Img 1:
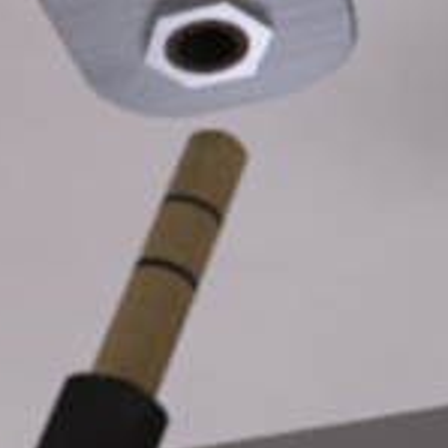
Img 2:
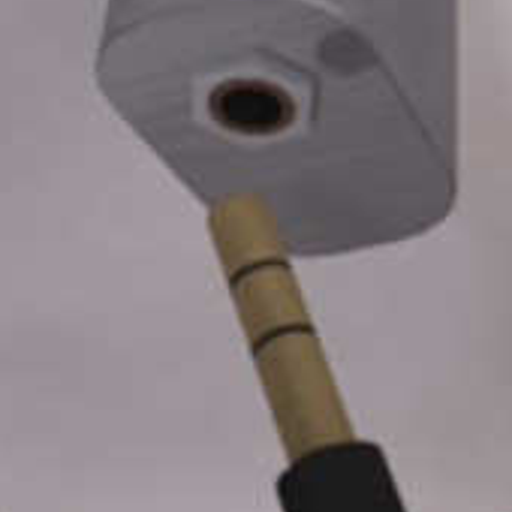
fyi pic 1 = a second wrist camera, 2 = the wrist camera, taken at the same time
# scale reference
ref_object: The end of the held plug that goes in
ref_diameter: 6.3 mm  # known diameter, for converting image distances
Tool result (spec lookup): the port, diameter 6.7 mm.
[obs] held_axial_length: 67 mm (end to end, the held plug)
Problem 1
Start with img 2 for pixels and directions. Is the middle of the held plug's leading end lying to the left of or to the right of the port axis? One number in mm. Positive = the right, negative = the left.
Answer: -1

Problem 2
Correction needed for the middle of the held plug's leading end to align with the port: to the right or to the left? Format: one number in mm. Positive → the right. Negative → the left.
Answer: +1

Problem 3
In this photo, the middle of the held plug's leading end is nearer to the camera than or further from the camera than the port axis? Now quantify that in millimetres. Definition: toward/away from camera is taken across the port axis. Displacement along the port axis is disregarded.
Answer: 0 mm

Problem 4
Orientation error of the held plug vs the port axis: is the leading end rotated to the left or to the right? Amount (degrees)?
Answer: left, 21 degrees

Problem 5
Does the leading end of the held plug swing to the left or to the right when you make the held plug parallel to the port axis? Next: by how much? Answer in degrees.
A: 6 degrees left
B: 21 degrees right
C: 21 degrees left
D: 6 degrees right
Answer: B

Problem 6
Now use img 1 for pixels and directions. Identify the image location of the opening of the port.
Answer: (206, 47)

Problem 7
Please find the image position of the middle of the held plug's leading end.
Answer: (220, 143)

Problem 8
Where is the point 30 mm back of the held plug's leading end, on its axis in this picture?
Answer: (116, 402)

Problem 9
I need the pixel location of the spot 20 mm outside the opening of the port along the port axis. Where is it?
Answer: (218, 207)

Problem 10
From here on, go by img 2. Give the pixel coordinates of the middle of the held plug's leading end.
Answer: (234, 206)

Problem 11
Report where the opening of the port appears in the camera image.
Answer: (251, 107)

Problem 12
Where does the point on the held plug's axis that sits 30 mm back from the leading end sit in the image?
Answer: (329, 470)

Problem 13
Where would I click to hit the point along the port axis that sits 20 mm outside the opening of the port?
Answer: (233, 268)

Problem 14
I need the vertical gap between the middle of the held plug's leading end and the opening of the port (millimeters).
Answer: 13 mm

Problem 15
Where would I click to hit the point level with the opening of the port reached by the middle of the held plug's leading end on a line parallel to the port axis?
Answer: (246, 109)

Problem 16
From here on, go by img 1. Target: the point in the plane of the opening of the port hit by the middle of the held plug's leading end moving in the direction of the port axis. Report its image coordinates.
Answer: (213, 45)
